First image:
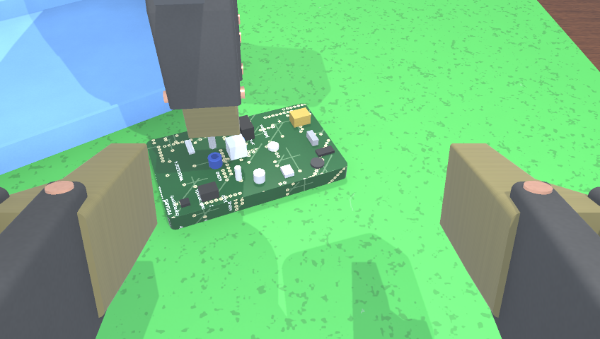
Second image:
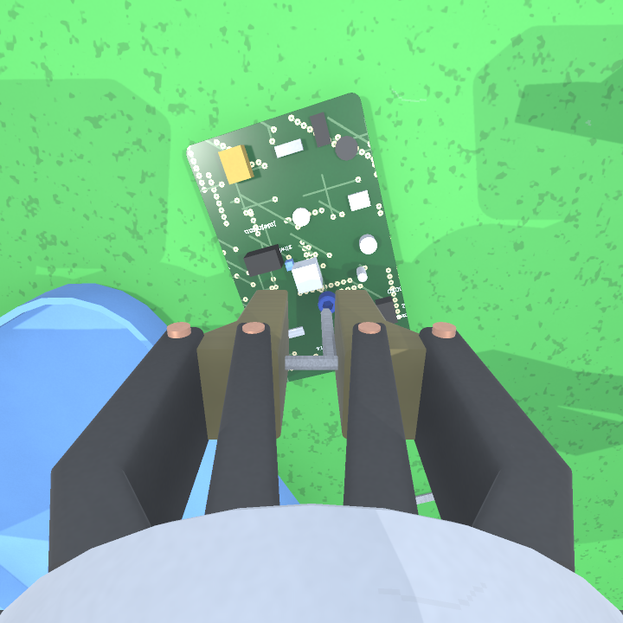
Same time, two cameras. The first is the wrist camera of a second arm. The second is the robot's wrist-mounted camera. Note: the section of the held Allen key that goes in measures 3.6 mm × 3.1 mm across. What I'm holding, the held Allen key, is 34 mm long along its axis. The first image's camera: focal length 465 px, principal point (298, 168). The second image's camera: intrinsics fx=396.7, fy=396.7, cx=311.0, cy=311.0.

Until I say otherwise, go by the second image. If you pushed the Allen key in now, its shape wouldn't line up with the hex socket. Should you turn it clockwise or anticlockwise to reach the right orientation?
Turn it anticlockwise.
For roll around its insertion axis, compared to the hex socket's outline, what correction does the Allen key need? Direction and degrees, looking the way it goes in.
Counterclockwise 16°
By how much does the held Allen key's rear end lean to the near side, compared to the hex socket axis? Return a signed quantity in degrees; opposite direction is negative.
0
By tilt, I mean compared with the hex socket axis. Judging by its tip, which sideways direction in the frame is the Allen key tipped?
Left
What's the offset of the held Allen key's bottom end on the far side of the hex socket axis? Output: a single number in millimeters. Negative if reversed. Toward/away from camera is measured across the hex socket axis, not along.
0.2
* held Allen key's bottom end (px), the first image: (212, 146)
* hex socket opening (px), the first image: (214, 156)
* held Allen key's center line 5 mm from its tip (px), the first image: (211, 139)
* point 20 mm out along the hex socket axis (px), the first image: (209, 124)
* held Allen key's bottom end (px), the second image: (326, 312)
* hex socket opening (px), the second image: (327, 305)
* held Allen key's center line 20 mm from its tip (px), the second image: (328, 340)
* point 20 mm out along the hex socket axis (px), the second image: (328, 330)
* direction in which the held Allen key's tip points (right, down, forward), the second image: [0.00, -0.39, 0.92]
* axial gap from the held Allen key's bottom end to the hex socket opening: 5.7 mm
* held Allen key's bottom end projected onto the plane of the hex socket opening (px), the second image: (326, 306)
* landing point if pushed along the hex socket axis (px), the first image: (214, 155)
